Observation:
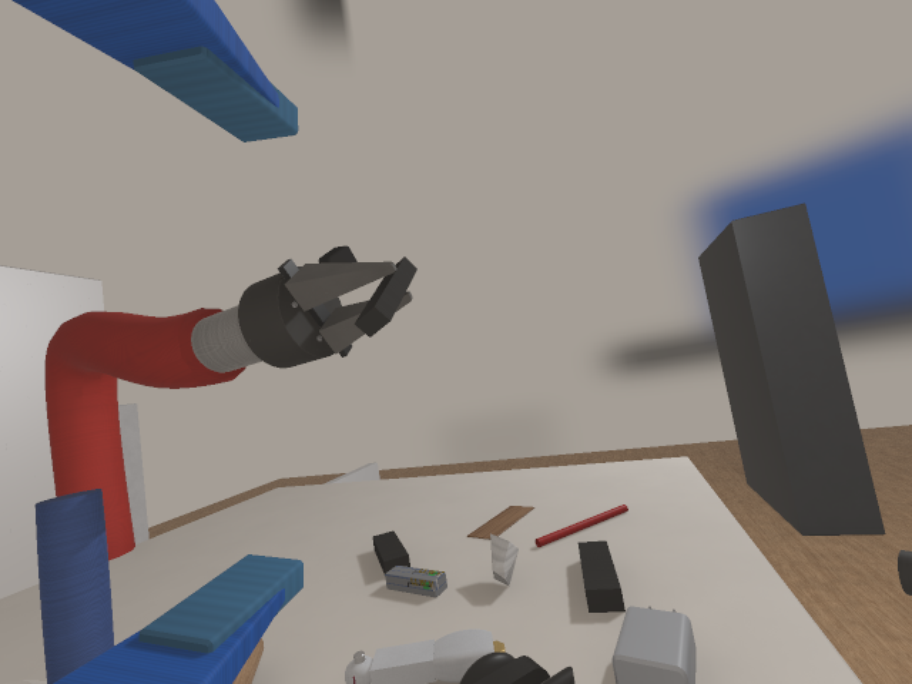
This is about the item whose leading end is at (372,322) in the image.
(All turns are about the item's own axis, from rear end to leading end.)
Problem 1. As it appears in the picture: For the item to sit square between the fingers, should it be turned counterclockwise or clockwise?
clockwise
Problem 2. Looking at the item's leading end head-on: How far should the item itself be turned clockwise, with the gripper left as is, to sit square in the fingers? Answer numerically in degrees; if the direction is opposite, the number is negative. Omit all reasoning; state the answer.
20
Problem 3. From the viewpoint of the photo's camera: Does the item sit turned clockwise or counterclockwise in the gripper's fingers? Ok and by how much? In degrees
20° counterclockwise
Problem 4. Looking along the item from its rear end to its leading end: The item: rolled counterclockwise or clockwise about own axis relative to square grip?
clockwise
